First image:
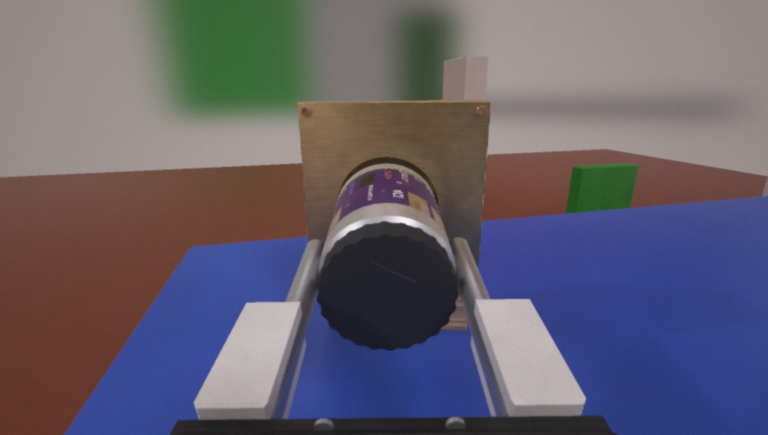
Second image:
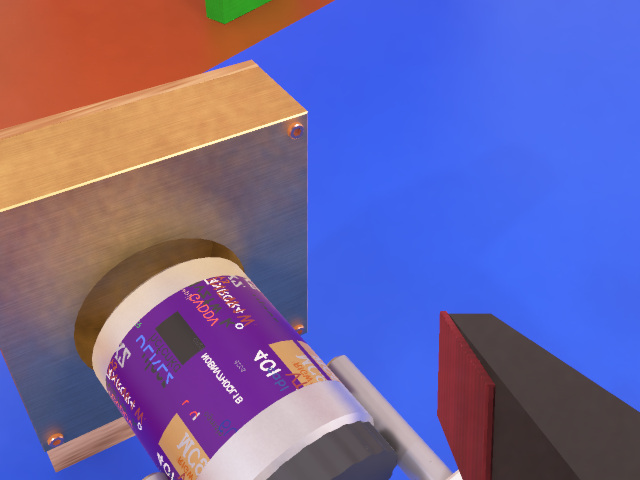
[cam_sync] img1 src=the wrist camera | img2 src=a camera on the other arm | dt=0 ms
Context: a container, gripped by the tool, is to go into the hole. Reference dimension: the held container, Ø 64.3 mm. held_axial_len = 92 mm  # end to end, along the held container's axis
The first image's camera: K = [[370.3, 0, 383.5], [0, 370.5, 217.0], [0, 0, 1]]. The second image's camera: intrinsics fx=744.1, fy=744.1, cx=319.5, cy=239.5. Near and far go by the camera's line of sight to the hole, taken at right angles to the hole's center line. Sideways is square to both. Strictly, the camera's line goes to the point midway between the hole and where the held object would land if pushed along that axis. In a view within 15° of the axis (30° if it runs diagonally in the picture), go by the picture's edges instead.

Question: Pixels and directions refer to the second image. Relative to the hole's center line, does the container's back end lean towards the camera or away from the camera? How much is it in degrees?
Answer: away, 8°
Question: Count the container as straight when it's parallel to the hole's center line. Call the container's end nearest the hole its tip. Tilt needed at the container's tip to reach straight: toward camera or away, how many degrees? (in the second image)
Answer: Away, 8°
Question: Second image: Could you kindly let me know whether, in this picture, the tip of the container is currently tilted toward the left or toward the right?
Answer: The tip is tilted toward the left.
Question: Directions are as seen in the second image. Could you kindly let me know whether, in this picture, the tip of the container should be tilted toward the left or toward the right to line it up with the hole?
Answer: The tip should be tilted toward the right.
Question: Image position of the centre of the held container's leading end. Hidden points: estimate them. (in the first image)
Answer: (386, 210)
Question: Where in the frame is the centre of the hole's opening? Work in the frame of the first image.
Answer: (387, 207)
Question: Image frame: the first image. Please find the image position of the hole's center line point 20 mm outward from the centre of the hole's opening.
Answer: (383, 217)
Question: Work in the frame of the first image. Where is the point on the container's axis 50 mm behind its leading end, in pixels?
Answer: (386, 248)
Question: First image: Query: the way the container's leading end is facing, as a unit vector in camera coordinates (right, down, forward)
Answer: [0.00, -0.43, 0.90]
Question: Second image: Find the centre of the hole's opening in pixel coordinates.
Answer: (165, 312)
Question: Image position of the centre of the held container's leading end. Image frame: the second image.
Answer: (170, 321)
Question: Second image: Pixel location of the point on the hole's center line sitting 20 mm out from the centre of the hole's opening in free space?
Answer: (186, 347)
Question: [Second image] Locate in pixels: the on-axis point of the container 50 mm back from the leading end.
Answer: (247, 420)
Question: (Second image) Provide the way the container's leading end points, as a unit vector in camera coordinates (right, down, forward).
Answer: [-0.62, -0.62, 0.49]
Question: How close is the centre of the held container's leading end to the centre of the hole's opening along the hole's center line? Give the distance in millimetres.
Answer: 5.3 mm
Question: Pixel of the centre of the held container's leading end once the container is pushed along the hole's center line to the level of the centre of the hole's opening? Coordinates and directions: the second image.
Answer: (165, 312)
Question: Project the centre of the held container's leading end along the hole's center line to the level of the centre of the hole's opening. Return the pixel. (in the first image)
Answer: (387, 207)
